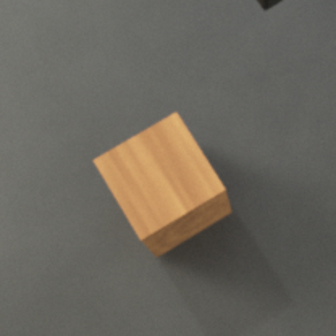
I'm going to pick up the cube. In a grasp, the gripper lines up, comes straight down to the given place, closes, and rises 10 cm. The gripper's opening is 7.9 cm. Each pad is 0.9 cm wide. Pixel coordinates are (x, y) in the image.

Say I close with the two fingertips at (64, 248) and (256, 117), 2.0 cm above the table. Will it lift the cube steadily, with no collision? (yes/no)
yes
